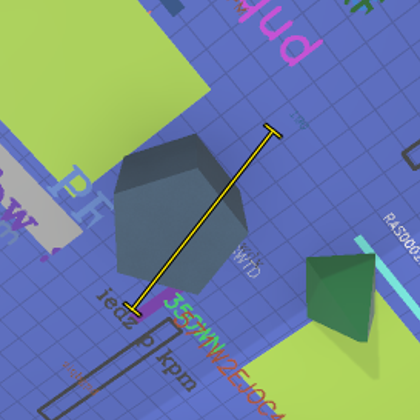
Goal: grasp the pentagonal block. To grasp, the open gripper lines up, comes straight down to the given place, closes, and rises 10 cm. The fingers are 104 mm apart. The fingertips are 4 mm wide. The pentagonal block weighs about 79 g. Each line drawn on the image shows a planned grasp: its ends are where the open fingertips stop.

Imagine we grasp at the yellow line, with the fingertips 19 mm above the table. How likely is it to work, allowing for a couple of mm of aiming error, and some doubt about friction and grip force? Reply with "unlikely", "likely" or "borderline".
likely
